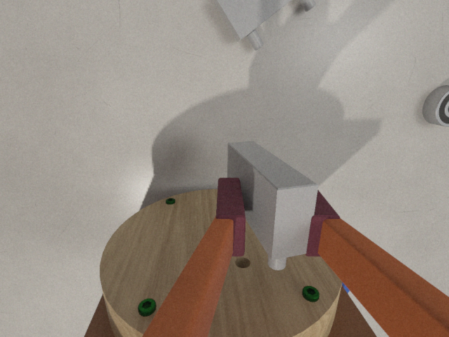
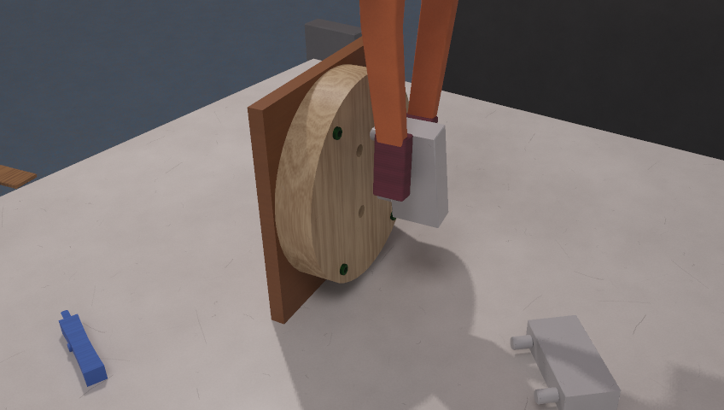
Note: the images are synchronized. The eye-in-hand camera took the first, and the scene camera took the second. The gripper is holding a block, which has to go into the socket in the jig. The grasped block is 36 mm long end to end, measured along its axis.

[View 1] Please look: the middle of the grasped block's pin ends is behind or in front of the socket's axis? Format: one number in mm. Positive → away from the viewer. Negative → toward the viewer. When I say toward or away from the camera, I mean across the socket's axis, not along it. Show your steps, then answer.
View 1: leading end at (258,235), socket at (236,237)
View 2: leading end at (375,163), socket at (360,181)
Let g be the gap along the axis, d the offset away from view 1's camera, and s the offset to the right in view 1
s ≈ 10.0 mm
In view 1 it looks 1.1 mm out along the axis: 0.81 g + 0.59 d - 0.03 s = 1.1
In view 2 it looks -10.7 mm across the axis (down is positive): 0.94 d + 0.35 s = -10.7
Solving: g = 12.7 mm, d = -15.1 mm
So: -15.1

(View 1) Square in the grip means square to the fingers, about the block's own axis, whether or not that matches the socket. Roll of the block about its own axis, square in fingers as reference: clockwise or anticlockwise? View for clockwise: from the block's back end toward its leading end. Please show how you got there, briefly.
Across its leading end, its midline runs from (251,237) to (264,234)
Square in the fingers, that would run from (250,235) to (265,235)
So it's rolled about 15° anticlockwise
So: anticlockwise

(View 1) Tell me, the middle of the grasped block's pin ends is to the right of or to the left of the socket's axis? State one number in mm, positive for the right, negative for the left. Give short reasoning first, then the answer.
Leading end at (258,235), socket at (236,237)
Gap along the axis ≈ 12.8 mm
Pushed straight in, it lands at (256,259)
Its miss has a component of 20.5 px to the right
Scale that way ≈ 2.05 px/mm
Offset = 20.5 / 2.05 = 10.0 mm
So: +10.0

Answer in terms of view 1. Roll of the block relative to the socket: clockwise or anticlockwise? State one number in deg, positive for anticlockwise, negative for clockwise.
+9

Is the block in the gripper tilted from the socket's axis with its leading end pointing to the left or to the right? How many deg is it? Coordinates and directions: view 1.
0 degrees

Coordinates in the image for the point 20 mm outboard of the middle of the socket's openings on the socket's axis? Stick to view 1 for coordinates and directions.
(237,203)

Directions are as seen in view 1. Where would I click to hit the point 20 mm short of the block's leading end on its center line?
(260,195)

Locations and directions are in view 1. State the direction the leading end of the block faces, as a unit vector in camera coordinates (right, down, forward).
[0.00, 0.93, 0.36]

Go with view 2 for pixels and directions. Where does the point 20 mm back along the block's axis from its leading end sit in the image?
(411,171)

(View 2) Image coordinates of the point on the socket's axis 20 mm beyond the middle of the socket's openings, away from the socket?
(394,189)

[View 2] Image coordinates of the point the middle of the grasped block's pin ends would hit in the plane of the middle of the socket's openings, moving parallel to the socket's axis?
(353,158)
